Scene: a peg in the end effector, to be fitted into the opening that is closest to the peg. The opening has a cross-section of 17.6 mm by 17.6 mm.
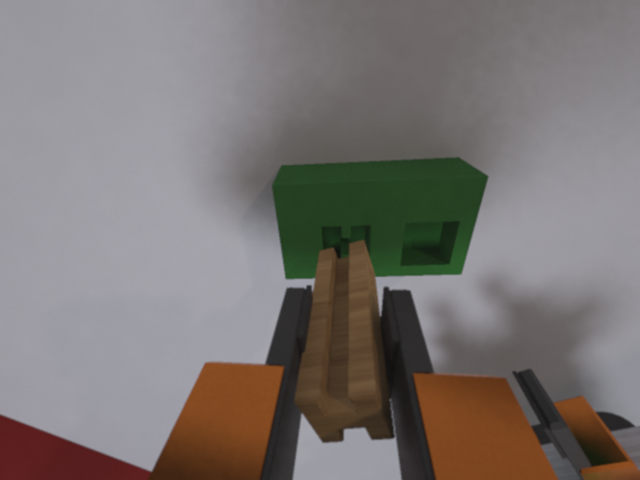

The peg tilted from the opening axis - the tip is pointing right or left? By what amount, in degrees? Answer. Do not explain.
4 degrees right
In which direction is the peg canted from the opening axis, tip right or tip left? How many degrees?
4 degrees right
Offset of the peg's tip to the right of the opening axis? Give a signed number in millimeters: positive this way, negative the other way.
+0.1
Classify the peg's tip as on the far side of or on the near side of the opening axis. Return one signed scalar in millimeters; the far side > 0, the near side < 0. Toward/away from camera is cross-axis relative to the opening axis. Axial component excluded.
+0.1
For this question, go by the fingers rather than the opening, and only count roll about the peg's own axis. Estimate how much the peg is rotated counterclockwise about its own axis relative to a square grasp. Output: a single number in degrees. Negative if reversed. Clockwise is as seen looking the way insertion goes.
+17
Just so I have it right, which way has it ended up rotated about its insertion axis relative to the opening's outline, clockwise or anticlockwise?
Anticlockwise
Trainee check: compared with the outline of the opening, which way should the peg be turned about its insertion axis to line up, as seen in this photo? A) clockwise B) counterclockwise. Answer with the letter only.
A
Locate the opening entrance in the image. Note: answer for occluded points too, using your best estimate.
(345, 247)
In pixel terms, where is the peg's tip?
(348, 262)
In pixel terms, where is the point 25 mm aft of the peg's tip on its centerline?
(347, 317)
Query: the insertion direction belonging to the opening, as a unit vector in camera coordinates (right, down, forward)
[0.02, -0.52, 0.86]
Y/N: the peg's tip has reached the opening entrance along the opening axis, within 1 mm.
No
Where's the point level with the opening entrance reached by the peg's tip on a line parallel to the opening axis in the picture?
(346, 247)
